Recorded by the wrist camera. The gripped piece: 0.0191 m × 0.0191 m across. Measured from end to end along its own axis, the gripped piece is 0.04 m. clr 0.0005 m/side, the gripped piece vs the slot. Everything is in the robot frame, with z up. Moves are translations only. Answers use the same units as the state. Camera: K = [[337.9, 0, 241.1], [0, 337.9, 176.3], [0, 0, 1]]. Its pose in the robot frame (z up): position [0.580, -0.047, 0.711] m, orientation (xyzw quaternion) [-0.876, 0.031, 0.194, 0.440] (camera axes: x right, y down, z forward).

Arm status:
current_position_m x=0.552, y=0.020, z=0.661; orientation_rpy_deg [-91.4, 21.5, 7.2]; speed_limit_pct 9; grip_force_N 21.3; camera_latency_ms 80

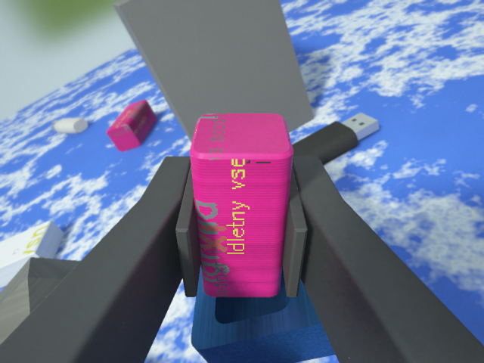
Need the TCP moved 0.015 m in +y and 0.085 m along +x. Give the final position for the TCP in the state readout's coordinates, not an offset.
x=0.637, y=0.035, z=0.661
